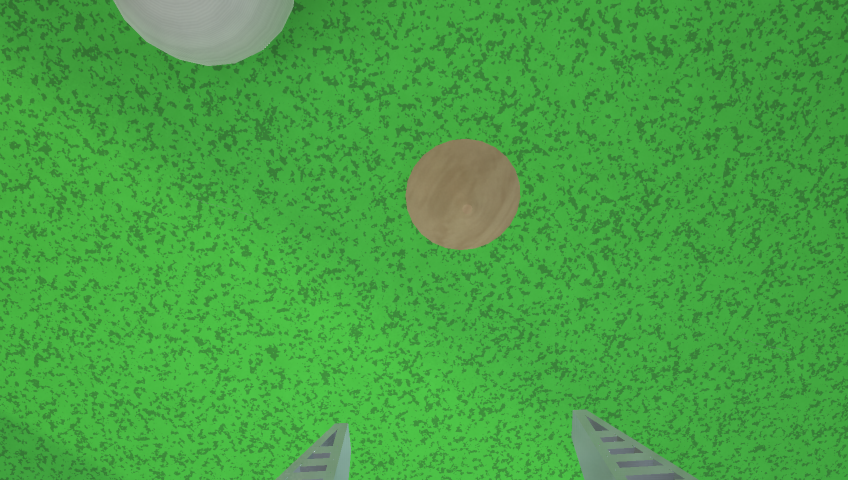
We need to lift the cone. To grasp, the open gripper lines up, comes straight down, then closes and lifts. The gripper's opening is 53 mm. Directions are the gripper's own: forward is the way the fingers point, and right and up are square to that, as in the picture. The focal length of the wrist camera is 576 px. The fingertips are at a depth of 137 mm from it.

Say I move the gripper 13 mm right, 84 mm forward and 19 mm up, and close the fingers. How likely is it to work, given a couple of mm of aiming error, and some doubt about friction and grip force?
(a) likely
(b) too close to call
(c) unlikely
c

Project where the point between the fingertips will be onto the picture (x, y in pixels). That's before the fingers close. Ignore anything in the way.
(476, 234)

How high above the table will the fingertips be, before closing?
12 mm
